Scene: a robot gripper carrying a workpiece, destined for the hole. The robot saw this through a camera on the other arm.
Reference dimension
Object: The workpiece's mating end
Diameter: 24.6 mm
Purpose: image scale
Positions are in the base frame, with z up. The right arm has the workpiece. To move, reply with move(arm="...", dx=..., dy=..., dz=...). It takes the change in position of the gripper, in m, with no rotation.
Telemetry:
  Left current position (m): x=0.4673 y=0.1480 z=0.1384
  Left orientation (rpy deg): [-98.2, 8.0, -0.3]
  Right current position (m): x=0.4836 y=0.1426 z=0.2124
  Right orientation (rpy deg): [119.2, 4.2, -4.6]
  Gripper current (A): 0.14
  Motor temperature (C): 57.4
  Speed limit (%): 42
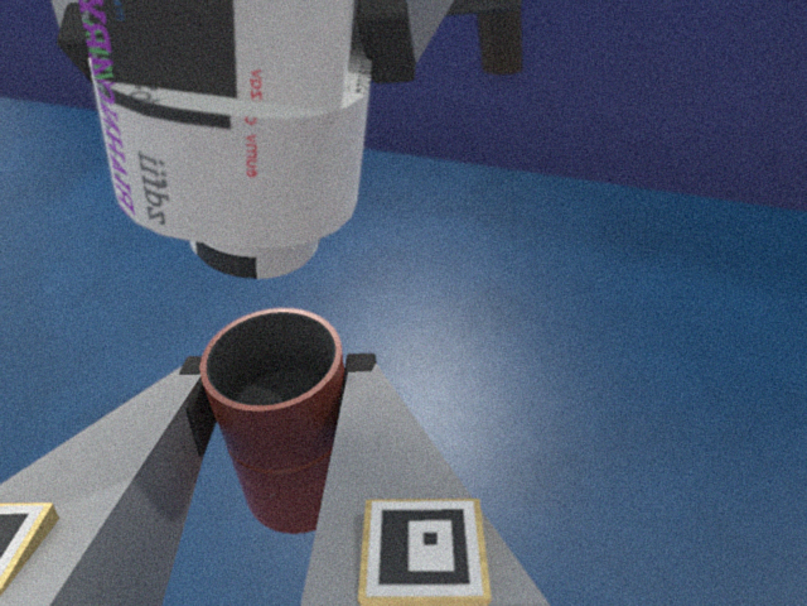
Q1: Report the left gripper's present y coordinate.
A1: 0.1480
